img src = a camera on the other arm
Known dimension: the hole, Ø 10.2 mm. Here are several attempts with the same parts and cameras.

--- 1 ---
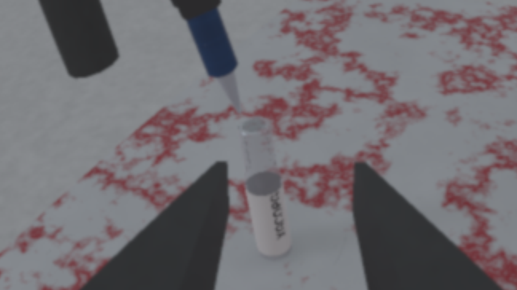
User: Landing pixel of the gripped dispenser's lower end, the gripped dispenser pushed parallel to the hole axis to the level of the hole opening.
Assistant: [242, 126]

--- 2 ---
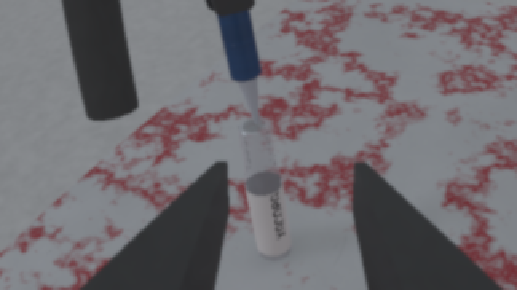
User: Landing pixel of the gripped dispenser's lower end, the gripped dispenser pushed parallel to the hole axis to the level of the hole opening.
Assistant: [257, 125]
